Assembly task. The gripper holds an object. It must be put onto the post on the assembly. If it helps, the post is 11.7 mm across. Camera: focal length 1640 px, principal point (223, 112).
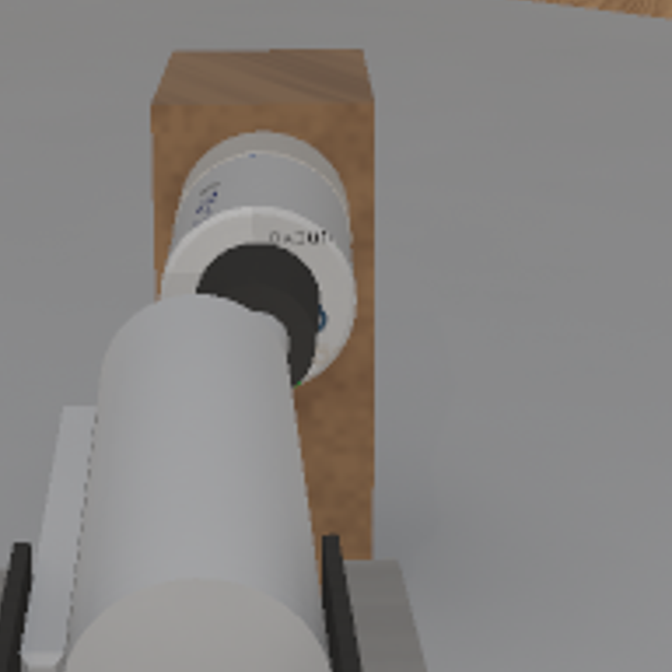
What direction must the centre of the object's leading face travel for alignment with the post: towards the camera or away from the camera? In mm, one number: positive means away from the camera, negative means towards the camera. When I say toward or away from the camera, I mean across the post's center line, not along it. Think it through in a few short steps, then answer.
Leading end at (195, 381), post at (252, 373)
Gap along the axis ≈ 1.6 mm
Pushed straight on, it lands at (196, 373)
Its miss has a component of 6.2 px away from the camera
Scale that way ≈ 11.52 px/mm
Offset = 6.2 / 11.52 = 0.5 mm
=> -0.5
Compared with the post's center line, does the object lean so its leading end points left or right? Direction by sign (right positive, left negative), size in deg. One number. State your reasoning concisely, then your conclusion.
Leading end at (195, 381)
30 mm back along its center line: (196, 578)
If it were straight, that would be at (167, 558)
The difference has a component of 31.2 px right
At about 15.85 px/mm, that's 31.2 / 15.85 = 2.0 mm
Its tail end leans asin(2.0 / 30) = 4° that way, so its leading end points left
=> -4
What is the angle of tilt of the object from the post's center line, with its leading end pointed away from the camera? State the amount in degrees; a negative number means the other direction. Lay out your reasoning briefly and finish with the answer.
If it were straight, the object would be seen about 22° from end-on
It's seen about 24° from end-on
Its tail end leans 24 - 22 = 2° away from the camera, so its leading end points towards the camera
=> -2
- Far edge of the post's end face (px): (250, 393)
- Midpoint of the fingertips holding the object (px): (177, 605)
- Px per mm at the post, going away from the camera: 11.5
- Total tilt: 4°
